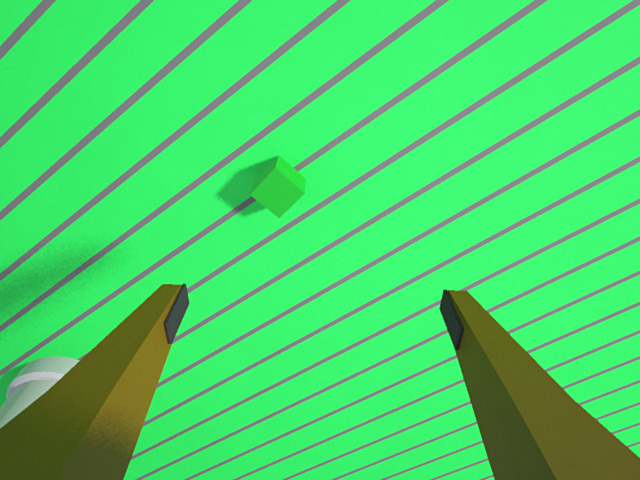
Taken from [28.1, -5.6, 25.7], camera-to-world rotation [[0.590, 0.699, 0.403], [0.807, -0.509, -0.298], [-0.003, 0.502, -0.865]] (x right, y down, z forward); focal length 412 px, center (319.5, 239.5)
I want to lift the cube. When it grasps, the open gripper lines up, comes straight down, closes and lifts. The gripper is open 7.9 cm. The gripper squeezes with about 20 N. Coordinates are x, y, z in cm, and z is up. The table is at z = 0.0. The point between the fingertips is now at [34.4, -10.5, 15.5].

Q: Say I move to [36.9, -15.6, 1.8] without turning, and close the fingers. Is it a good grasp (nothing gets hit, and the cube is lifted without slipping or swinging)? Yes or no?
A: No

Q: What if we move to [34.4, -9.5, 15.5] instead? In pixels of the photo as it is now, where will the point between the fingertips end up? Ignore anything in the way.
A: [341, 280]

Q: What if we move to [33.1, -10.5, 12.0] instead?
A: [294, 215]

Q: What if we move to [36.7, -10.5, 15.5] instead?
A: [355, 340]

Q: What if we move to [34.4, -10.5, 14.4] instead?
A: [315, 275]
